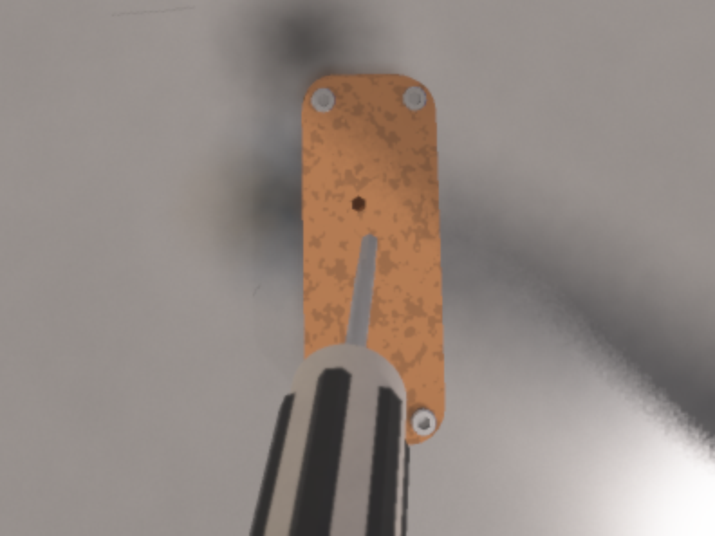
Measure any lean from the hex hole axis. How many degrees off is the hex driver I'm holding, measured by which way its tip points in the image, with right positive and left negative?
8°
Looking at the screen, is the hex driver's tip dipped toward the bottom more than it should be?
No
